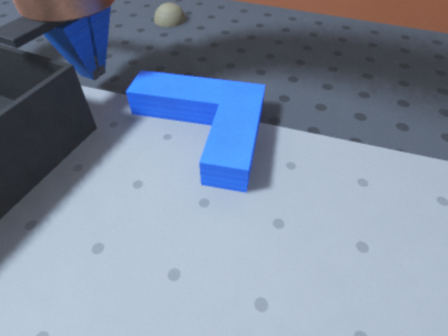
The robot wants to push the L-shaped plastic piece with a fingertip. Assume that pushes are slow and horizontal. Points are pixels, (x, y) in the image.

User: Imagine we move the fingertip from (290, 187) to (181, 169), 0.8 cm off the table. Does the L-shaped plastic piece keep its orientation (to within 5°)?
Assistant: No.
